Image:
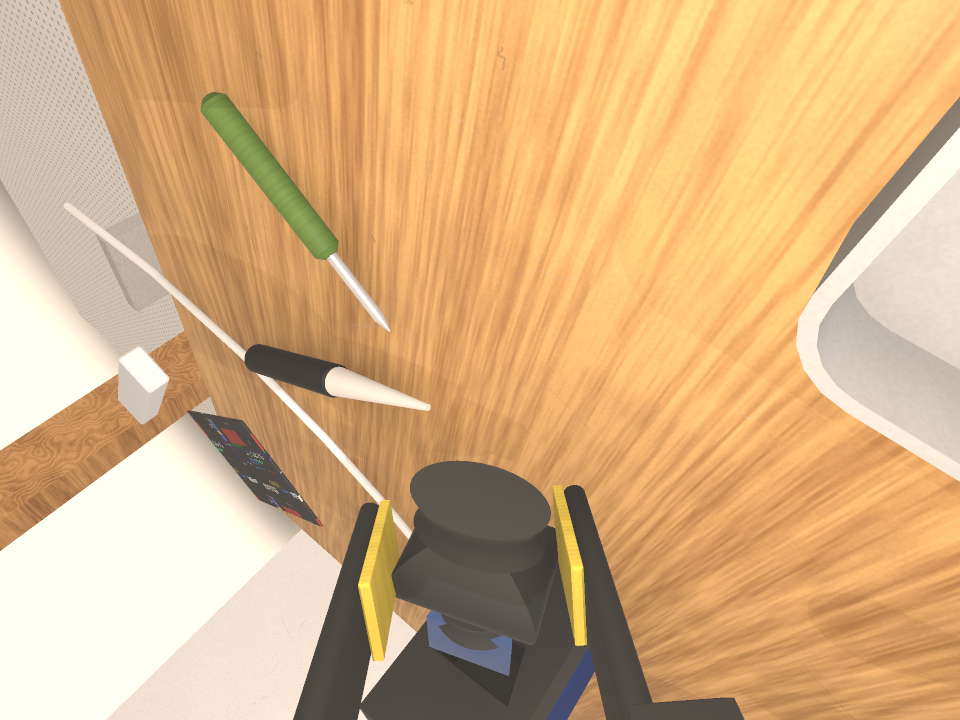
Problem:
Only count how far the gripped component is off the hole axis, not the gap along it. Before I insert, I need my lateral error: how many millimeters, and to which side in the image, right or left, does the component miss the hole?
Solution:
1.9 mm, left

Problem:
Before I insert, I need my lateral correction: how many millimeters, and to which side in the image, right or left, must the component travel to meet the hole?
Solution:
1.9 mm, right

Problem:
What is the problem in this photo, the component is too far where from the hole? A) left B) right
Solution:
A

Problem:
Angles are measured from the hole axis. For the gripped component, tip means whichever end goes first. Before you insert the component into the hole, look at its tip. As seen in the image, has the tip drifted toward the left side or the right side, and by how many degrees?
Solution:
The left side, 6 degrees

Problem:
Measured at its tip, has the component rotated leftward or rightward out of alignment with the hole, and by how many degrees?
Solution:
Leftward, 6°

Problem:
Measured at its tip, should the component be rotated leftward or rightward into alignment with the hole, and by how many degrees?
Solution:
Rightward, 6°

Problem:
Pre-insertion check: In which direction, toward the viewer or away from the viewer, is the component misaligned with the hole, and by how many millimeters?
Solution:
Away from the viewer, 2.1 mm

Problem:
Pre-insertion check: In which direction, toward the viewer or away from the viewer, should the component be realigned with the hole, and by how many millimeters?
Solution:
Toward the viewer, 2.1 mm

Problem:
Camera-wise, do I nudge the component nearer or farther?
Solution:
nearer

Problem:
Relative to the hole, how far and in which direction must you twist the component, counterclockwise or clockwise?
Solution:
Twist it 18° clockwise.

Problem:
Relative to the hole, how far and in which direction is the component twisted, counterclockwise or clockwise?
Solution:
It's twisted 18° counterclockwise.
